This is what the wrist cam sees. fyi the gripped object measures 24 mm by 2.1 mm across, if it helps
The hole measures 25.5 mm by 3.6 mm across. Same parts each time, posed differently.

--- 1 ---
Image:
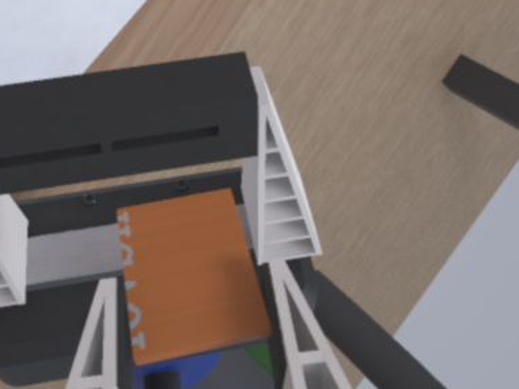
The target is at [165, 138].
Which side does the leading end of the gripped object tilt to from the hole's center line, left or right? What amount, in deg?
3° left

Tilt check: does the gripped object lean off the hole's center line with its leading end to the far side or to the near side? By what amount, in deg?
2° to the far side

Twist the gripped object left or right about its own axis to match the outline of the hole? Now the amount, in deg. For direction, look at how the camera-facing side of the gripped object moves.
1° left
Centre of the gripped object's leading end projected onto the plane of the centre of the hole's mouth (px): [165, 130]
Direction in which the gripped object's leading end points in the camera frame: [-0.20, -0.65, 0.74]

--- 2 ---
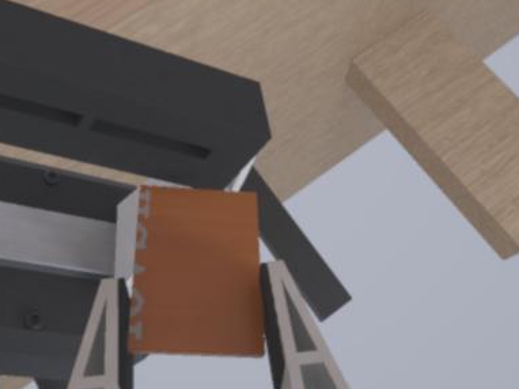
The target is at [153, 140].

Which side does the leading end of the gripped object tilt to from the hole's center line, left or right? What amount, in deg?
6° right

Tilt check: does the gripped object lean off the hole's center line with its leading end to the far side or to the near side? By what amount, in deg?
5° to the near side

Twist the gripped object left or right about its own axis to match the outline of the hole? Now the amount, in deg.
21° right
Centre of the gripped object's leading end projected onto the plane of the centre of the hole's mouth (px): [195, 169]
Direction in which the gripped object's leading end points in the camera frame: [0.00, -0.77, 0.64]

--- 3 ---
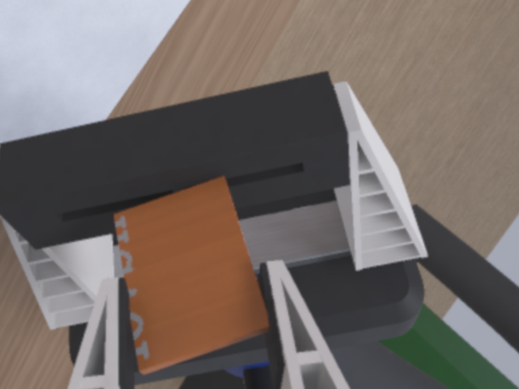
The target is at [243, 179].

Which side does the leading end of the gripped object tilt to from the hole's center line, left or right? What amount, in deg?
7° left

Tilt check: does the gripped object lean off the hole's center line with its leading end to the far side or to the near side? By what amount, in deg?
3° to the far side

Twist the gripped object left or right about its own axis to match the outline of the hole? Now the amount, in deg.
1° right
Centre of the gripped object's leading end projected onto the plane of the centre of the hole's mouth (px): [169, 189]
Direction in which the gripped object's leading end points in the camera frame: [-0.24, -0.70, 0.67]

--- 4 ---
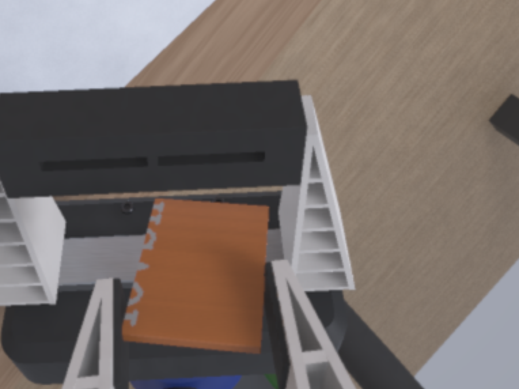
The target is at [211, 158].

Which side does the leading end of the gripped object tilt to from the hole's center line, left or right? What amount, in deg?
9° right

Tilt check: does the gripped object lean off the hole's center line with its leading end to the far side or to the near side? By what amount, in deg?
8° to the far side

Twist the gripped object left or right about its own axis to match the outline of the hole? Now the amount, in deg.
0°
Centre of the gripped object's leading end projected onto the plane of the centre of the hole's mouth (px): [208, 144]
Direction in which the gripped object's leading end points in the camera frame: [0.12, -0.58, 0.81]

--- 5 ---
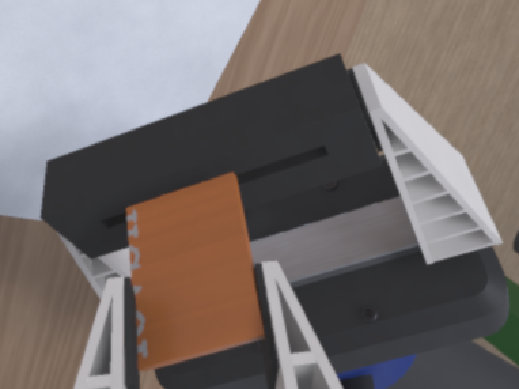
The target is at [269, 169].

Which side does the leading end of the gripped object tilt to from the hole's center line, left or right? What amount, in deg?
2° left

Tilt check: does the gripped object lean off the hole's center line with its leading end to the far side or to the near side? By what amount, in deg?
6° to the near side

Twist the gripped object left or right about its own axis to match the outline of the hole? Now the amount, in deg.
0°
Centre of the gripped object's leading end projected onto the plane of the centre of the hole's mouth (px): [179, 173]
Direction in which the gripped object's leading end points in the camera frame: [-0.14, -0.77, 0.62]

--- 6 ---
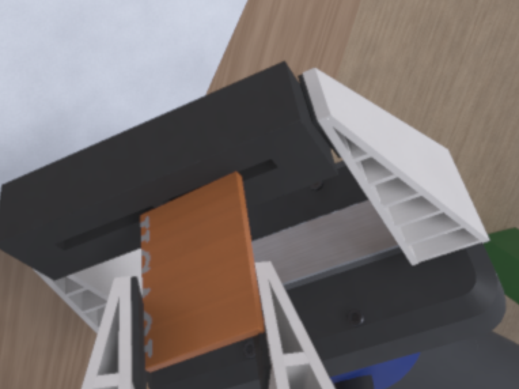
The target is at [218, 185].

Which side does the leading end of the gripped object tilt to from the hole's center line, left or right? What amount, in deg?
1° right

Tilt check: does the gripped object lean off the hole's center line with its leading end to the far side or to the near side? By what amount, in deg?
1° to the far side

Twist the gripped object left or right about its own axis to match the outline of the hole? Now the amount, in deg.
5° right
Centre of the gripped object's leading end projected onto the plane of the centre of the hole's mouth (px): [189, 194]
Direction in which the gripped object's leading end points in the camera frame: [-0.09, -0.71, 0.70]

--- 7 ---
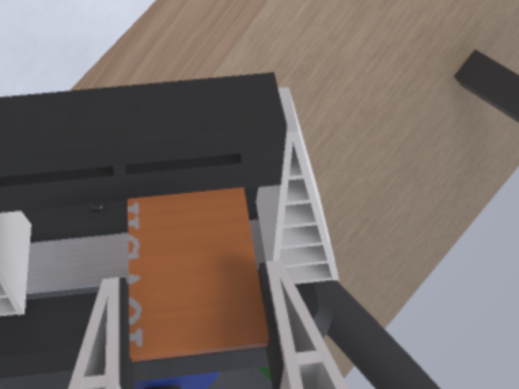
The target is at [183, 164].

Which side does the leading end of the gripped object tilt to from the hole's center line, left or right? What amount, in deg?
0°

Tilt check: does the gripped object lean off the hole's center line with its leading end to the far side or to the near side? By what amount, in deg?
0°

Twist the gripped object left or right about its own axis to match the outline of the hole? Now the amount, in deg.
0°
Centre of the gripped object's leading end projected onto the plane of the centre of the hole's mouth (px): [183, 164]
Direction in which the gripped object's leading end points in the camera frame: [-0.10, -0.71, 0.69]

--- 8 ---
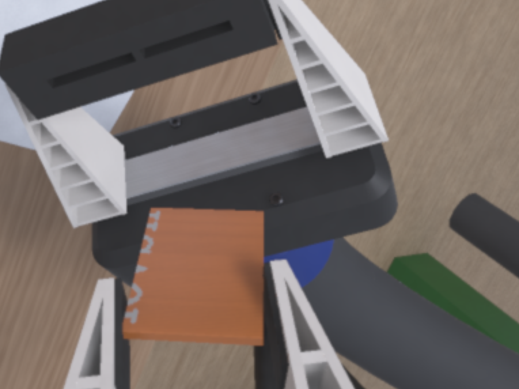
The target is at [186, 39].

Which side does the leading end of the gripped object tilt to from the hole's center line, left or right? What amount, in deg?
8° right

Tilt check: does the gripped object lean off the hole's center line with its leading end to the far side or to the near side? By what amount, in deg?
17° to the far side

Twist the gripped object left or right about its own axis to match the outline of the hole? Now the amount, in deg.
18° left
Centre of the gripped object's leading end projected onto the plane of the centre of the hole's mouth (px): [191, 52]
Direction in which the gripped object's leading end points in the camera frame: [0.08, -0.48, 0.87]
